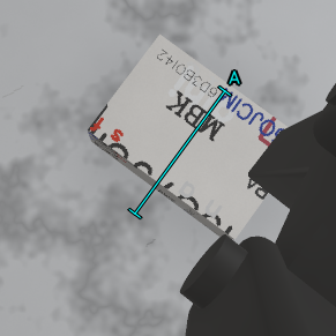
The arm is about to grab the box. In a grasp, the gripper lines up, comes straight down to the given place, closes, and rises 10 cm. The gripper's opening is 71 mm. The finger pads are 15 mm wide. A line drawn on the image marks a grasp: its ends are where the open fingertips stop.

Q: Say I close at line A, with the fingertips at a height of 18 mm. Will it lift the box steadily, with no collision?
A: Yes.
